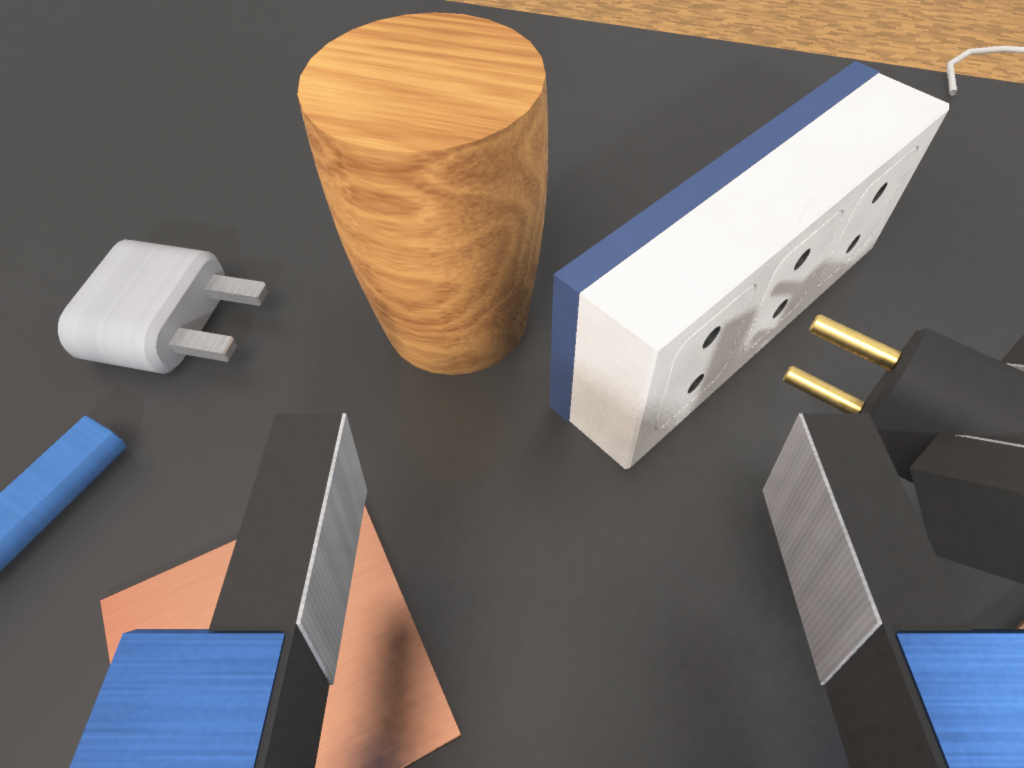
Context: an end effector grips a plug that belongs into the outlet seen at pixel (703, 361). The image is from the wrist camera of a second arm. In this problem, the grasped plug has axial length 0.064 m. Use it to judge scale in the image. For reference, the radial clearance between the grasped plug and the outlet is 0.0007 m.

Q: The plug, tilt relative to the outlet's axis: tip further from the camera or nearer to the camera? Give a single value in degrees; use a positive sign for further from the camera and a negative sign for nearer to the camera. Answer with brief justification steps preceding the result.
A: If it were straight, the plug would be seen about 80° from end-on
It's seen about 88° from end-on
Its rear end leans 88 - 80 = 8° further from the camera, so its tip points nearer to the camera
Answer: -8
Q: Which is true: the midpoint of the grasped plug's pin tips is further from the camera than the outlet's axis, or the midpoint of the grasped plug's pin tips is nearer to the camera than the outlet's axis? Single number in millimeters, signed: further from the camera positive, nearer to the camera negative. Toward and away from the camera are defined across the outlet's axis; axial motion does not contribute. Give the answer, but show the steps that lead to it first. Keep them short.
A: Tip at (799, 348), outlet at (703, 361)
Gap along the axis ≈ 16.0 mm
Pushed straight in, it lands at (742, 311)
Its miss has a component of 0.2 px further from the camera
Scale that way ≈ 1.07 px/mm
Offset = 0.2 / 1.07 = 0.2 mm
Answer: 0.2
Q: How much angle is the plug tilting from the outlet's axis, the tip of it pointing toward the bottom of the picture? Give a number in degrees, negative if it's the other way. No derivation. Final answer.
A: 8
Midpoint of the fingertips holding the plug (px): (979, 440)
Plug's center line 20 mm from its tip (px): (885, 391)
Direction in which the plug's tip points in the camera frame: [-0.80, -0.49, 0.36]
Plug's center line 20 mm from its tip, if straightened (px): (877, 401)
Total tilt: 10 deg
